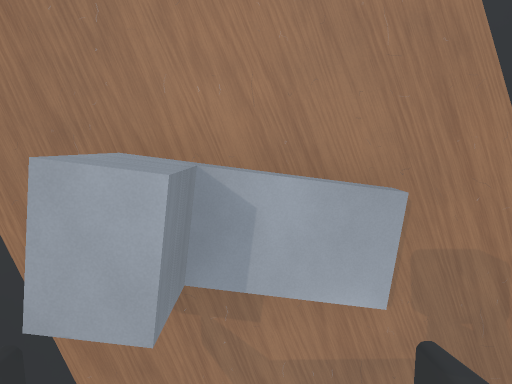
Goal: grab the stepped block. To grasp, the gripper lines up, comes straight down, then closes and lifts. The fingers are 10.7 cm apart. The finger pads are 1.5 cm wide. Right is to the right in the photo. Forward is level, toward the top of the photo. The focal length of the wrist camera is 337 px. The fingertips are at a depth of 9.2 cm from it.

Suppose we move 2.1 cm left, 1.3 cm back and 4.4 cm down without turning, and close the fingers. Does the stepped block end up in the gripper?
No

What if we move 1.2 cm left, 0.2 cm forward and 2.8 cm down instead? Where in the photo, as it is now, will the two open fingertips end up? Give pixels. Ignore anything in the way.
(44, 311) and (345, 308)

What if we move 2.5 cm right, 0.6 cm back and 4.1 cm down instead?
(159, 314) and (428, 312)

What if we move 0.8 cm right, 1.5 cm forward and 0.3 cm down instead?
(55, 311) and (442, 307)

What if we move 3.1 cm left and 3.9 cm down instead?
(13, 303) and (289, 300)

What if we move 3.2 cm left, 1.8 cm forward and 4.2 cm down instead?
(9, 255) and (284, 252)

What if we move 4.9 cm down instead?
(103, 291) and (359, 289)
